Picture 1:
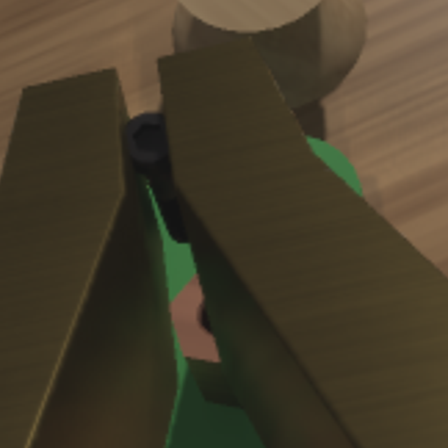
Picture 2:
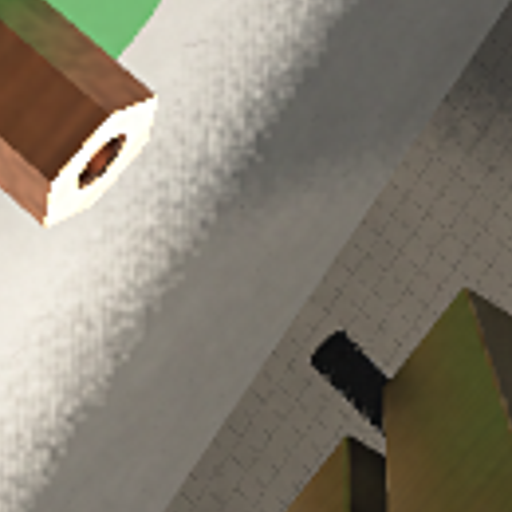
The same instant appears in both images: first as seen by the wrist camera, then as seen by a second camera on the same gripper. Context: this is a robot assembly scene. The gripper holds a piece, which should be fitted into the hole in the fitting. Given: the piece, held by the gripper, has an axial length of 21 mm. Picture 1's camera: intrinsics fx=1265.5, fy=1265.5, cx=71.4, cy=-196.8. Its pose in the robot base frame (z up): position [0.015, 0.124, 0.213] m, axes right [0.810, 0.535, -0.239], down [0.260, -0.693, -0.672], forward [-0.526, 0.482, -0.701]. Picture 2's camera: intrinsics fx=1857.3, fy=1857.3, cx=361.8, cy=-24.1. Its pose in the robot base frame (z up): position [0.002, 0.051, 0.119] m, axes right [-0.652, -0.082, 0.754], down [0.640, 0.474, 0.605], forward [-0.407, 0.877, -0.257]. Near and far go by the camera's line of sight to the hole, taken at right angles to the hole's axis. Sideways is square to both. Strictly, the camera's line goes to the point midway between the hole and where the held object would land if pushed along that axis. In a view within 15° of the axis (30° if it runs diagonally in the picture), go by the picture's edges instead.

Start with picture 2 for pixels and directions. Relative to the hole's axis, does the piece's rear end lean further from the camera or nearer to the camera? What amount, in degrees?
5 degrees nearer
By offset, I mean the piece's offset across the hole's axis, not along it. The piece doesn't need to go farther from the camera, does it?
No, it doesn't.
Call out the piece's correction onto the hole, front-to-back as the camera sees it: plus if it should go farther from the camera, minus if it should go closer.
-1.0 mm
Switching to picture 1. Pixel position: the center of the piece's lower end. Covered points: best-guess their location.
(183, 228)
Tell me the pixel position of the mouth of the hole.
(217, 315)
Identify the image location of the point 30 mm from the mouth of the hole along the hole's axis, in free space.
(161, 177)
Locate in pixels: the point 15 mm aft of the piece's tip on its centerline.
(160, 166)
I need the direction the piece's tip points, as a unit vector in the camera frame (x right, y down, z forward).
[0.20, 0.60, 0.77]
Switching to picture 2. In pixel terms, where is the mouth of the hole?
(101, 161)
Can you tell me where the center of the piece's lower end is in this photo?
(325, 346)
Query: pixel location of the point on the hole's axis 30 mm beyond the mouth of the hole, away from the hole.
(476, 490)
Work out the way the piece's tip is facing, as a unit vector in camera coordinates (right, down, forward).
[-0.70, -0.63, 0.35]
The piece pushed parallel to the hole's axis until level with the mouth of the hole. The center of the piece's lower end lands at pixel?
(110, 157)
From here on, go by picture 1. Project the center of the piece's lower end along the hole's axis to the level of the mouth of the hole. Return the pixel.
(214, 304)
